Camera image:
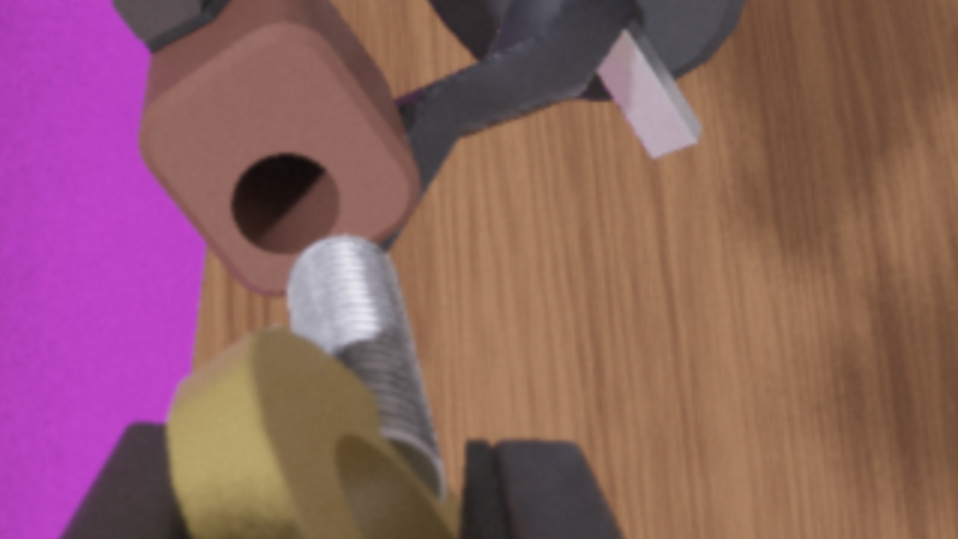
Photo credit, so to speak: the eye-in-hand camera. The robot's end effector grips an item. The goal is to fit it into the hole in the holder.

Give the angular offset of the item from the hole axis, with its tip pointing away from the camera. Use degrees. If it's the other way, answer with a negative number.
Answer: 0.0
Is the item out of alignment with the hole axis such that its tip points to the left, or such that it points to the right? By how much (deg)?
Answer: Right, 0.4°
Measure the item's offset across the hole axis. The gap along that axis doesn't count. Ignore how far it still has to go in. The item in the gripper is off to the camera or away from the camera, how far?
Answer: To the camera, 1.1 mm.
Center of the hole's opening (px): [285, 204]
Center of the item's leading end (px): [343, 284]
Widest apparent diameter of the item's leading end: 109 px
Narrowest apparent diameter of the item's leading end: 98 px
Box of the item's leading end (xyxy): [288, 234, 397, 333]
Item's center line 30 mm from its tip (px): [371, 459]
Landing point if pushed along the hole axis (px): [326, 188]
